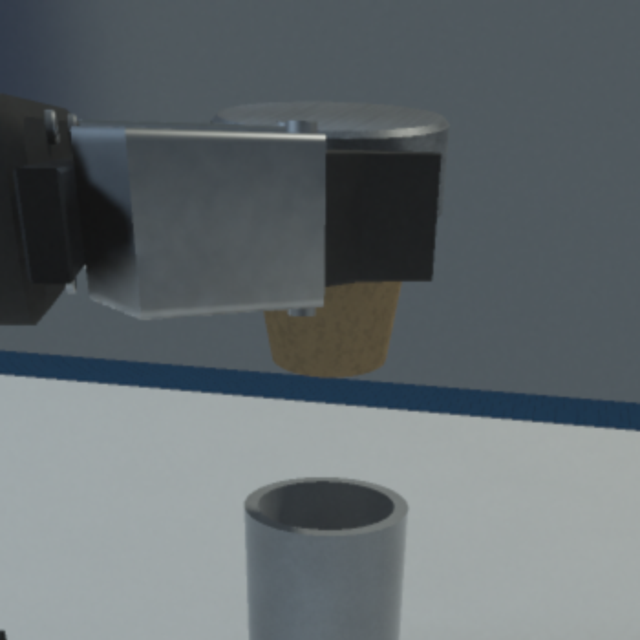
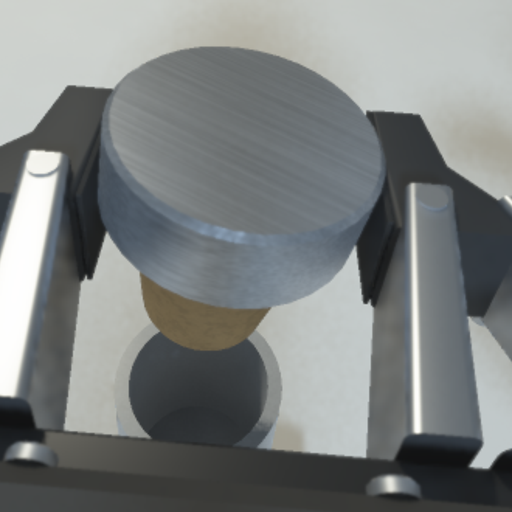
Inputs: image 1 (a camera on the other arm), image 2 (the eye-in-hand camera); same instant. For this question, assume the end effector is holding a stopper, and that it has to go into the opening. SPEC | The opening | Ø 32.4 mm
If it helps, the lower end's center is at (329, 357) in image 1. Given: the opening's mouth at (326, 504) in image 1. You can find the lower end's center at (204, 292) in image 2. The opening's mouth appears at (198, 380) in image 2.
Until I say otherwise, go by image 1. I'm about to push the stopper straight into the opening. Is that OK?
Not yet. Swing the stopper's upper end 7.3 deg away from the camera, pivoting on its lower end. Then guide it straight in.
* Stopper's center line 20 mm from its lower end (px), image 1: (329, 258)
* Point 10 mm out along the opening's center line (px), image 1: (327, 463)
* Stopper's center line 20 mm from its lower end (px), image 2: (221, 228)
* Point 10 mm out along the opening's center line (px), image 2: (199, 357)
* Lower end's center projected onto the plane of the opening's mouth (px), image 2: (200, 380)
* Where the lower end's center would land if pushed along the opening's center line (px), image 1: (326, 504)
